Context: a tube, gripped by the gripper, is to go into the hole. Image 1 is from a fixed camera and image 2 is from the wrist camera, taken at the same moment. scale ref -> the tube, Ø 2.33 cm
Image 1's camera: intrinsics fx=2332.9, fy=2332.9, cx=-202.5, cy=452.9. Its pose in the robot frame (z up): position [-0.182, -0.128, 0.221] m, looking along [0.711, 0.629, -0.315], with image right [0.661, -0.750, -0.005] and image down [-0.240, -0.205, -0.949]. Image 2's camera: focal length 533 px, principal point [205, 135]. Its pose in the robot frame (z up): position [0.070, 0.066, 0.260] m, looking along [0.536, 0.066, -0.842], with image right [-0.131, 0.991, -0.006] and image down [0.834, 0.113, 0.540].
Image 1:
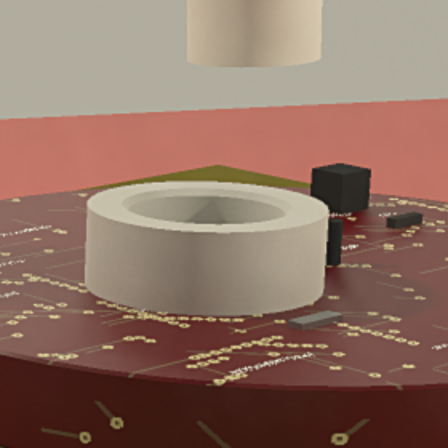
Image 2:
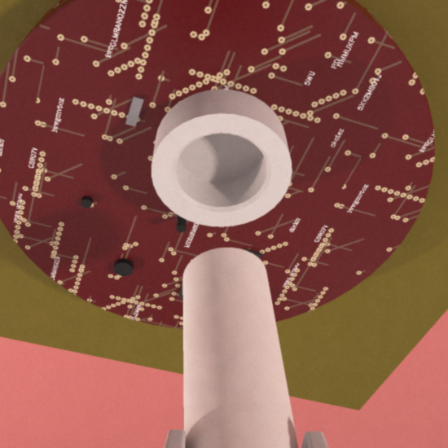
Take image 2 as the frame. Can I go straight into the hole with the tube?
No. Tilt the tube's back end 2.7° left, pivoting on its tip. Move the tube 18.7 mm toward the camera. Then push it straight in.
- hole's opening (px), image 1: [206, 205]
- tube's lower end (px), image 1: [253, 58]
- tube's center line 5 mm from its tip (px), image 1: [253, 30]
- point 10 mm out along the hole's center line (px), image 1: [209, 148]
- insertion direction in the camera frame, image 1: [0.01, 0.95, 0.32]
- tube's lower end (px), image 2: [224, 277]
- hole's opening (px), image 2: [221, 174]
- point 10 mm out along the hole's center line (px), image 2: [222, 195]
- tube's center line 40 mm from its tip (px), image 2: [238, 420]
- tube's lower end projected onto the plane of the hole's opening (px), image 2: [223, 221]
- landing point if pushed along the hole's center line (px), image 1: [246, 186]
